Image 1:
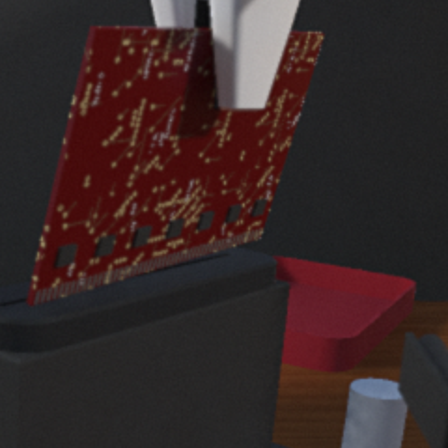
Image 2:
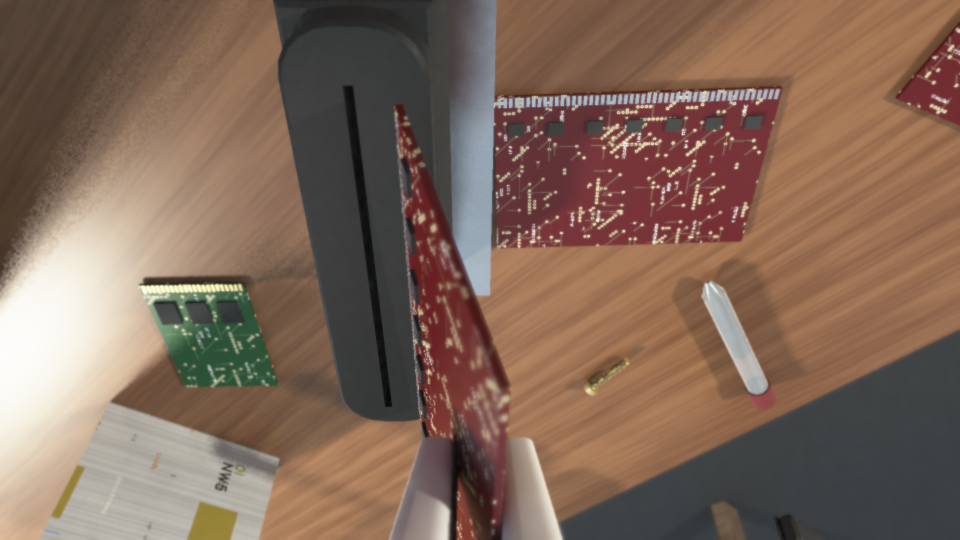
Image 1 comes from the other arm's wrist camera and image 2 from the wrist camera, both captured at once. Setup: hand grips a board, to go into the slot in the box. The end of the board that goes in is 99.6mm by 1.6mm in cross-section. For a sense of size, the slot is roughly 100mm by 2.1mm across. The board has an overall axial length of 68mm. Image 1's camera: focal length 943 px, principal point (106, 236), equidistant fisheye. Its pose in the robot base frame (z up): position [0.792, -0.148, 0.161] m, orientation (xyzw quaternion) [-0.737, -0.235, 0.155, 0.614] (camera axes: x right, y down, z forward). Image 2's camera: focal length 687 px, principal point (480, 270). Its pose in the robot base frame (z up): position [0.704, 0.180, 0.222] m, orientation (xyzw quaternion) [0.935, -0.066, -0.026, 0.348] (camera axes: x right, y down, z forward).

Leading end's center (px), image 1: (160, 266)
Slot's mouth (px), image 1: (130, 276)
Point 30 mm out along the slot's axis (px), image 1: (137, 170)
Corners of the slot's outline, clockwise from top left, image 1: (2, 303), (222, 254), (227, 255), (8, 305)
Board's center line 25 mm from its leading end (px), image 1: (183, 183)
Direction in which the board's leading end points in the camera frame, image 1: [-0.23, 0.89, 0.40]
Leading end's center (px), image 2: (412, 290)
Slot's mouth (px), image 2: (372, 277)
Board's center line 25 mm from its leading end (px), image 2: (436, 372)
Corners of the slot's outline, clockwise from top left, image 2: (343, 95), (354, 95), (391, 402), (384, 402)
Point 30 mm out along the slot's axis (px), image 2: (354, 372)
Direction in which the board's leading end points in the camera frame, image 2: [-0.27, -0.67, 0.69]
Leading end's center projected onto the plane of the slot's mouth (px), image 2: (413, 277)
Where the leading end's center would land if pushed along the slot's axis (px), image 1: (158, 283)
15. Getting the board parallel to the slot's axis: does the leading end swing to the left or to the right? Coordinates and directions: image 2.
Right
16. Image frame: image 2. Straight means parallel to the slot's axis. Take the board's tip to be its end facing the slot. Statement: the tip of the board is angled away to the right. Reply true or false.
false
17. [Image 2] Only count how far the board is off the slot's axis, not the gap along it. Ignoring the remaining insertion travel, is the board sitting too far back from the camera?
No.
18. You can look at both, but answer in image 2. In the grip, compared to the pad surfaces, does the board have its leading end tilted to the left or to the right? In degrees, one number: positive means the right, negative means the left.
-16
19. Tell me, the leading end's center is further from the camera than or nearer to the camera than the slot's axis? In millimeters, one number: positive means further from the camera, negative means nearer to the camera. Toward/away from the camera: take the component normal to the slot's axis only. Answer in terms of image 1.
-6
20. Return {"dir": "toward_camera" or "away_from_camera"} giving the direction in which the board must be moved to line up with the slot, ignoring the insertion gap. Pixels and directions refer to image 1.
{"dir": "away_from_camera"}
